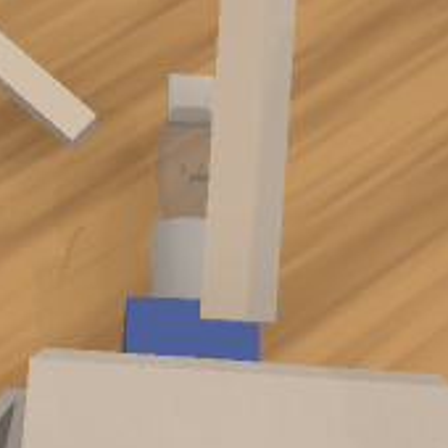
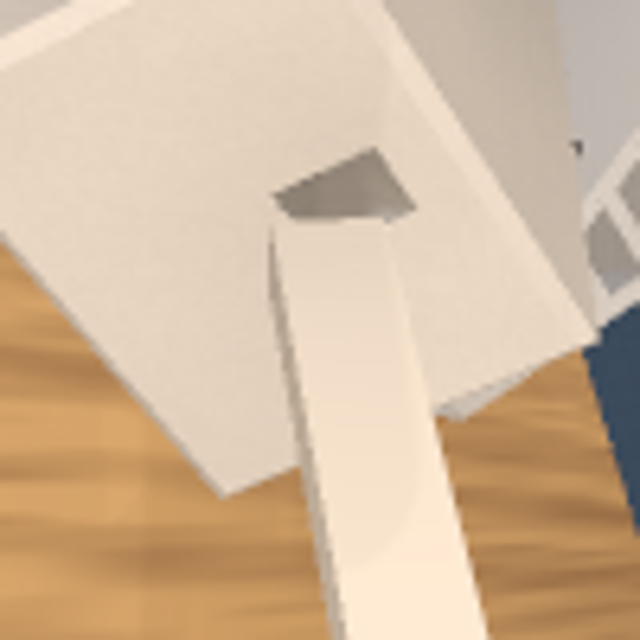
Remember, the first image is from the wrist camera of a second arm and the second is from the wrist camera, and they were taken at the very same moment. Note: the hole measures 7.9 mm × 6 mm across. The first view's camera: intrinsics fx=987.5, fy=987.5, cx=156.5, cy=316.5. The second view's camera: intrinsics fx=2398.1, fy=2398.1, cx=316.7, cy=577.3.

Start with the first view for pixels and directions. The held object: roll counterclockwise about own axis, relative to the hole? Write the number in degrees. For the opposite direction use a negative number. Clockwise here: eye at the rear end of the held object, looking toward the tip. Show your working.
Across its tip, its midline runs from [216, 320] to [260, 323]
Matched to the hole, that would run from [213, 320] to [263, 323]
So it's rolled about 31° clockwise
Answer: -31
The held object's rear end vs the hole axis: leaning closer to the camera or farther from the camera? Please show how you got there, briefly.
Tip at [238, 321]
30 mm back along its center line: [255, 54]
If it were straight, that would be at [253, 65]
The difference has a component of 13.4 px closer to the camera
At about 3.41 px/mm, that's 13.4 / 3.41 = 3.9 mm
Its rear end leans asin(3.9 / 30) = 7° that way, so its tip points farther from the camera
Answer: Closer
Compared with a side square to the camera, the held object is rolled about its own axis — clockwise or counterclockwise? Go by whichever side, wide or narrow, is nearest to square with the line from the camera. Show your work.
Across its tip, its midline runs from [216, 320] to [260, 323]
Square to the camera, that would run from [213, 320] to [263, 323]
So it's rolled about 27° clockwise
Answer: Clockwise
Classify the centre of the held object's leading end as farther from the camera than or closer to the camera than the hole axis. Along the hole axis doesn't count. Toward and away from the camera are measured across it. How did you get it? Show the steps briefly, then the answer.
The first view: tip at [238, 321], hole at [231, 366]
The second view: tip at [325, 253], hole at [344, 203]
Let g be the gap along the axis, d the offset away from the first view's camera, and s the offset to the right in the first view
s ≈ 0.5 mm
In the first view it looks 5.1 mm out along the axis: 1.0 g - 0.08 d = 5.1
In the second view it looks -1.4 mm across the axis (right is positive): -0.91 d - 0.41 s = -1.4
Solving: g = 5.2 mm, d = 1.3 mm
Answer: Farther
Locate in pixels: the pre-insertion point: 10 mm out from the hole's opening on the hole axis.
[236, 277]
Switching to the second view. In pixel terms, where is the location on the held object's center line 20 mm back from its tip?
[366, 445]
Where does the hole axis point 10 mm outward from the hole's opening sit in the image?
[346, 298]
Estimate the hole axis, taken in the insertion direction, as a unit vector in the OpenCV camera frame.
[-0.01, -0.73, 0.69]
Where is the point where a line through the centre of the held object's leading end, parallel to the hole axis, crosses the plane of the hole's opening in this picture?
[324, 205]
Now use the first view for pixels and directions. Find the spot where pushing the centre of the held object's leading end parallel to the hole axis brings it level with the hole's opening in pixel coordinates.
[235, 367]
